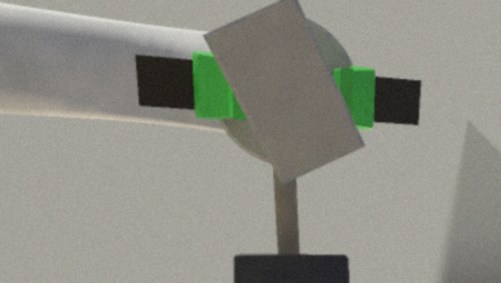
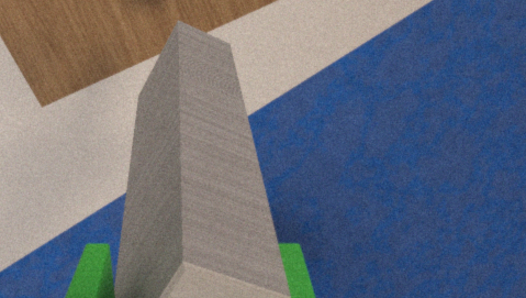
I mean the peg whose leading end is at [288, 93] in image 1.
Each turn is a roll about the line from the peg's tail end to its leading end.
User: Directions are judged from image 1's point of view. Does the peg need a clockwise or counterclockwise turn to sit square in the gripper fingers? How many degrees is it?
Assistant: 28 degrees clockwise

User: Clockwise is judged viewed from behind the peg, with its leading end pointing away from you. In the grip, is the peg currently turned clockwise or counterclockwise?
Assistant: Clockwise

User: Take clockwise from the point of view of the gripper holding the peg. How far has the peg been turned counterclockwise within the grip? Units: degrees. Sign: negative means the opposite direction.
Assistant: -28

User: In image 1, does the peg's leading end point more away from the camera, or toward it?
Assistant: Toward
